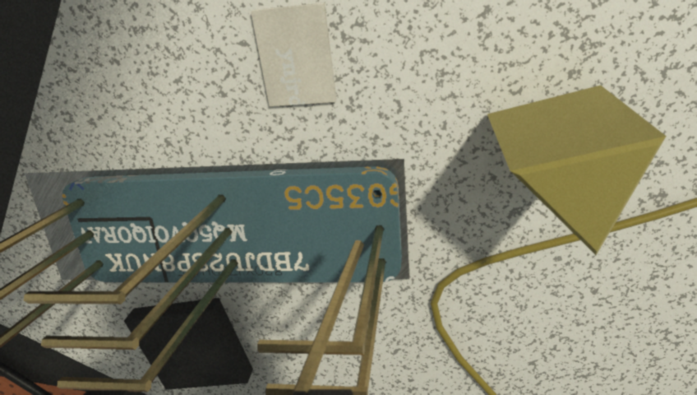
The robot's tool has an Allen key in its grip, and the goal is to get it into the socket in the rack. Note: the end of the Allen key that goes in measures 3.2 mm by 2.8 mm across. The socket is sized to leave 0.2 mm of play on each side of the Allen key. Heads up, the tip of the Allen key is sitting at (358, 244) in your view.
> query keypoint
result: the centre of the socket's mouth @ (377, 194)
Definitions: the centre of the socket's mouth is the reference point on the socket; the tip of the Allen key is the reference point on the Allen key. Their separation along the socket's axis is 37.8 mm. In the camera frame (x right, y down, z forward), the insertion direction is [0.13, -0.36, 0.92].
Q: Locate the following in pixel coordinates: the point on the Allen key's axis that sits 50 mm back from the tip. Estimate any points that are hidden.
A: (304, 383)
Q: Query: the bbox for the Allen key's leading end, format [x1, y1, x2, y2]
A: [353, 239, 363, 248]
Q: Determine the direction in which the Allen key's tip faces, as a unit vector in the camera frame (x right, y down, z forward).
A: [0.22, -0.46, 0.86]
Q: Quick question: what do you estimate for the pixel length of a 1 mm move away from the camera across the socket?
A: 2.6
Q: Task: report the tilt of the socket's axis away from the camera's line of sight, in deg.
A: 22°
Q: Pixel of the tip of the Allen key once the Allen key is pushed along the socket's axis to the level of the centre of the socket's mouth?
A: (371, 196)
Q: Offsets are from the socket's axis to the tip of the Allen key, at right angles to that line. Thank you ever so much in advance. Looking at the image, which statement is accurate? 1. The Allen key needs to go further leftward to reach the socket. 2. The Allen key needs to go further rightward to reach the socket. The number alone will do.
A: 2
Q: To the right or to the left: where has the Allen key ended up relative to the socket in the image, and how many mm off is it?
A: To the left, 2 mm
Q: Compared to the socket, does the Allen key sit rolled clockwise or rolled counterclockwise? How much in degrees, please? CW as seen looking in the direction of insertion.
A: Can't tell exactly from this view: somewhere between 21° clockwise and 8° counterclockwise. I'd look again from closer, or from another side.
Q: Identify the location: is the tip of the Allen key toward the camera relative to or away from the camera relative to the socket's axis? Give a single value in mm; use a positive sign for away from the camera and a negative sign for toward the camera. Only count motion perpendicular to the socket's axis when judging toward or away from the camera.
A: 1
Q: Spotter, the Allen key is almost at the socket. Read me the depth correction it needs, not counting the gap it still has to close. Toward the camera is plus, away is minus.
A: +1 mm
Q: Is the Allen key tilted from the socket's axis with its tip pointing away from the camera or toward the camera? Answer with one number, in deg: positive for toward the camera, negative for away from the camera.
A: 8
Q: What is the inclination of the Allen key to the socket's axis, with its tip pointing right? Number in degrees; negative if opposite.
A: 4
